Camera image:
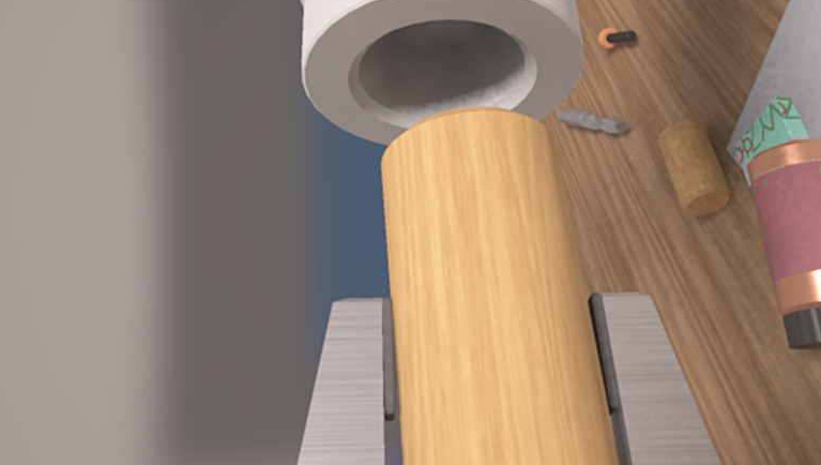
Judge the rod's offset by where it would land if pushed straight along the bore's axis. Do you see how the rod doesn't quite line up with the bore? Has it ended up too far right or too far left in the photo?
It's ended up too far right.
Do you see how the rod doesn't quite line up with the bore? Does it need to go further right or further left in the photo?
It needs to go further left.
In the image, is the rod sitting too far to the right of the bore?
Yes
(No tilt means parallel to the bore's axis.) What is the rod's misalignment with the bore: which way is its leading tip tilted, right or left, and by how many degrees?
Left, 3 degrees
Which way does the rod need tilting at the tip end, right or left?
Right
